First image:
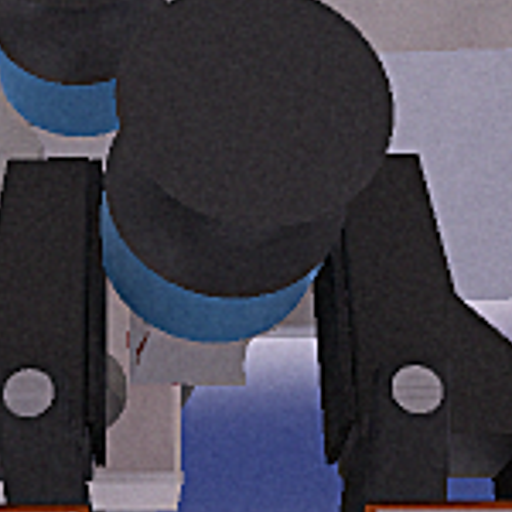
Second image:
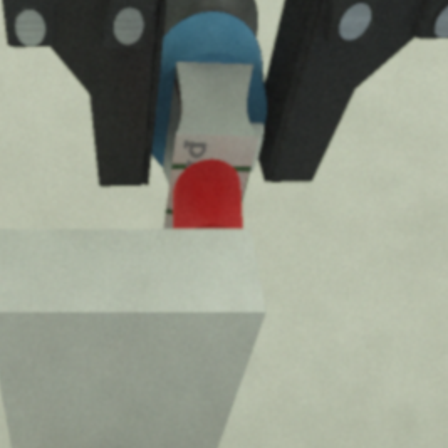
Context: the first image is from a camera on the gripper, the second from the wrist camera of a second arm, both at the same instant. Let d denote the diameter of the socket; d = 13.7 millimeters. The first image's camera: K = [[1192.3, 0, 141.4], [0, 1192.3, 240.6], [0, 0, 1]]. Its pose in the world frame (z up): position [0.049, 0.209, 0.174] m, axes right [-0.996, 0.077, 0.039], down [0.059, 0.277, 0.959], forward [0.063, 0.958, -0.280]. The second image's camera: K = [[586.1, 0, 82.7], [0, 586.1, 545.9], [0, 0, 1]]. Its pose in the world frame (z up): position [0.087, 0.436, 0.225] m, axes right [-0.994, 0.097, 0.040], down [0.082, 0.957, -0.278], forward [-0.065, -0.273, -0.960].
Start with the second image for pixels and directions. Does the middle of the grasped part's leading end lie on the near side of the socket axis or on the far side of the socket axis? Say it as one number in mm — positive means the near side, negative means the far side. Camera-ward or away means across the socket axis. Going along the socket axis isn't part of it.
-5
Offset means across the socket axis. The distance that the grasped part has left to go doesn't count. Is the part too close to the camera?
No.
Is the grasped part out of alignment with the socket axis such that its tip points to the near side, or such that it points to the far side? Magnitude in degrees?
1° to the far side
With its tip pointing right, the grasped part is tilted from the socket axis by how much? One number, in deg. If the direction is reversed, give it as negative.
-4
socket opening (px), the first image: [79, 390]
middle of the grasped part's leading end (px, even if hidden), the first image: [172, 344]
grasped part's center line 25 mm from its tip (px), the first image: [196, 273]
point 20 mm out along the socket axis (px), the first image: [74, 339]
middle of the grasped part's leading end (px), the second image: [208, 251]
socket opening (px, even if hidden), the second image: [138, 299]
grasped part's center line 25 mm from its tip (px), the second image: [205, 155]
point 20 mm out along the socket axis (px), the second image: [133, 215]
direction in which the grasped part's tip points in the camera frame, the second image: [-0.06, 0.92, -0.39]
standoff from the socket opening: 13 mm
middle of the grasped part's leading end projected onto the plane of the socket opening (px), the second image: [215, 309]
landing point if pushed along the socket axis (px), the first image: [168, 377]
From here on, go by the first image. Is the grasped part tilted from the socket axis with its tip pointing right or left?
left
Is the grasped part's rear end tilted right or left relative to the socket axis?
right
